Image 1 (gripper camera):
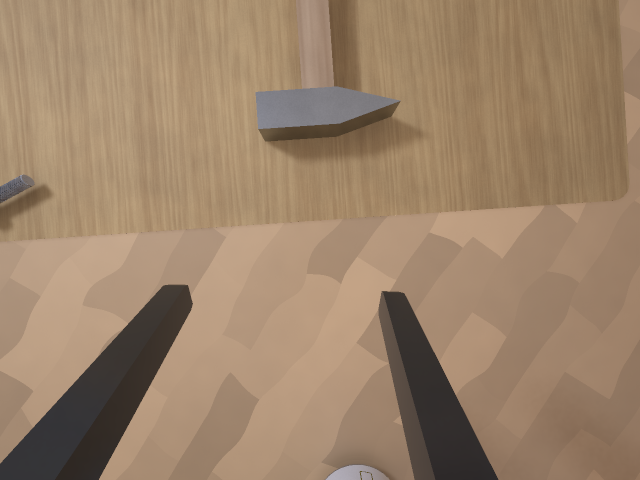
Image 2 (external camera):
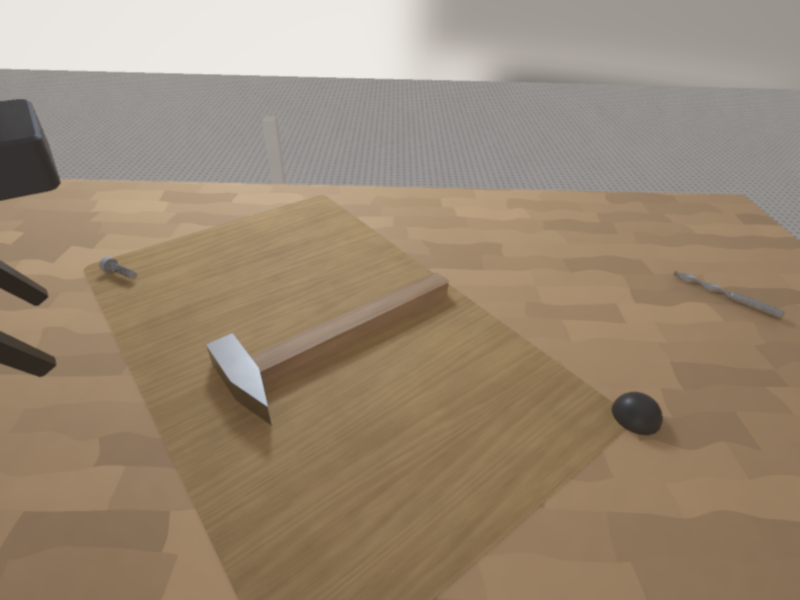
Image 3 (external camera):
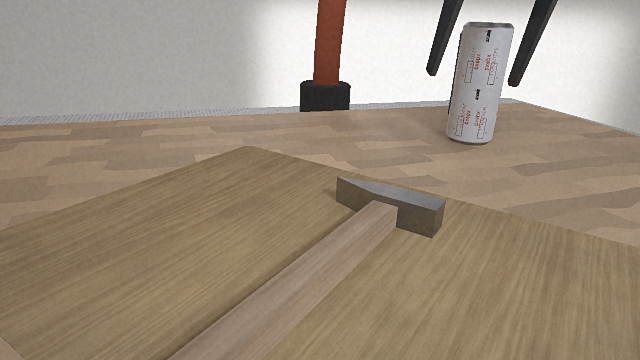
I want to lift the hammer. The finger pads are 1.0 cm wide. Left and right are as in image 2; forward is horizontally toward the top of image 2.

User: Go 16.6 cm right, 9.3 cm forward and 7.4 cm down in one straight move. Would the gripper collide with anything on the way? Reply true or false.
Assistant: false
